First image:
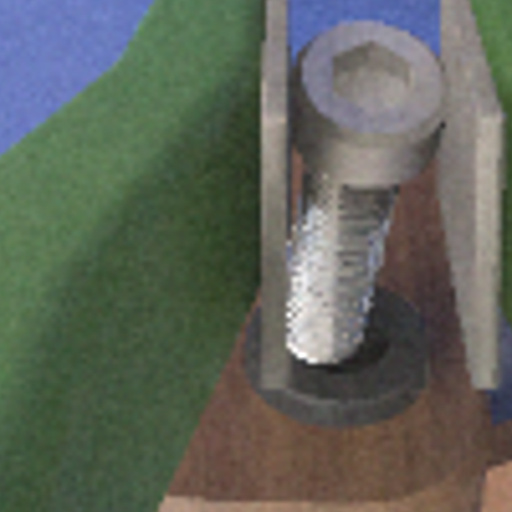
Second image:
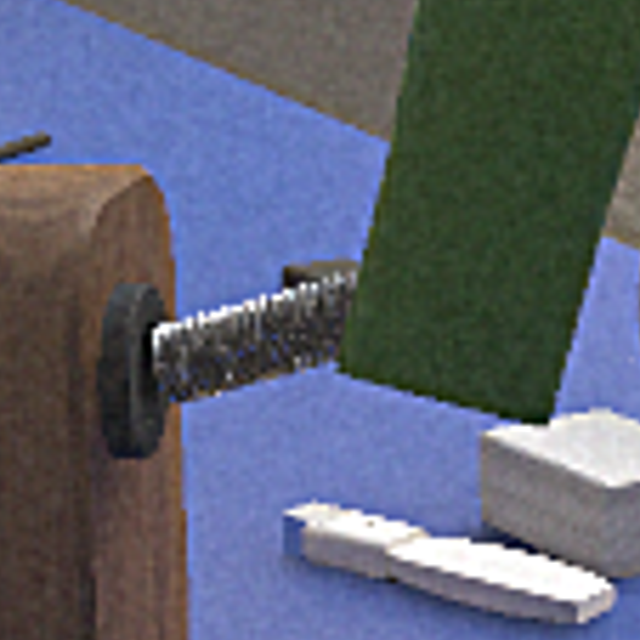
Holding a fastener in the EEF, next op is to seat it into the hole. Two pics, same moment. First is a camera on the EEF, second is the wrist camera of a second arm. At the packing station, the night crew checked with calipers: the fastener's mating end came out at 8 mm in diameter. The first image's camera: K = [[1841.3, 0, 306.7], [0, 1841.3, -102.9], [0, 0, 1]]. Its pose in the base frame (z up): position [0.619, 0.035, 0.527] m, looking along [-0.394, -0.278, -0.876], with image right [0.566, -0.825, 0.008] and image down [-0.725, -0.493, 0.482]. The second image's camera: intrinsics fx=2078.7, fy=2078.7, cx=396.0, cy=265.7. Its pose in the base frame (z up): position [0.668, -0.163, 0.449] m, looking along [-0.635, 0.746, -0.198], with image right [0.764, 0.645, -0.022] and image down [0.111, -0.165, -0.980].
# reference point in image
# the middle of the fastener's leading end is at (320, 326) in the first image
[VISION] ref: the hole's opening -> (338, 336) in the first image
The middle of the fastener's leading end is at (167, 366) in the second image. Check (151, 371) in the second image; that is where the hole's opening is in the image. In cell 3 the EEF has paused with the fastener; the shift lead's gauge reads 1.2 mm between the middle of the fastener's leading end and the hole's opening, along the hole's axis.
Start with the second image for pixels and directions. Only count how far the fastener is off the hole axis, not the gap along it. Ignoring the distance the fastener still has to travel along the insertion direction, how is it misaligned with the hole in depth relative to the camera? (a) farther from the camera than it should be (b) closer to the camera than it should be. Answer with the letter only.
a
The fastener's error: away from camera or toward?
Away from the camera.
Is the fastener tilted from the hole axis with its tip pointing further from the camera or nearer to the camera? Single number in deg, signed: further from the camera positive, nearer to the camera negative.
+8
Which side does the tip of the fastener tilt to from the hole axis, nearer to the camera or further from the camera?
further
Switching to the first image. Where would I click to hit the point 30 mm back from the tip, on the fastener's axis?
(363, 123)
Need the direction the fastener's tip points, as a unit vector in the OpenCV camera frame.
[-0.11, 0.69, 0.71]
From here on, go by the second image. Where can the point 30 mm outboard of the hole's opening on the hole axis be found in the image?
(466, 375)
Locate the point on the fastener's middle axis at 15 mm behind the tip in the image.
(312, 326)
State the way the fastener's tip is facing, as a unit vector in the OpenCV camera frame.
[-0.93, 0.27, 0.26]
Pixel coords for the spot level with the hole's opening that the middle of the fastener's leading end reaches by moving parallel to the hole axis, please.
(155, 366)
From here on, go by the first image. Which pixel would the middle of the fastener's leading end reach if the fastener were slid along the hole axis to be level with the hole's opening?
(319, 336)
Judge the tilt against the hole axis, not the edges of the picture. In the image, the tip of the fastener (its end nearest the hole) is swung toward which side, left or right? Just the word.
left
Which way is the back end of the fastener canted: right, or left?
It's canted right.
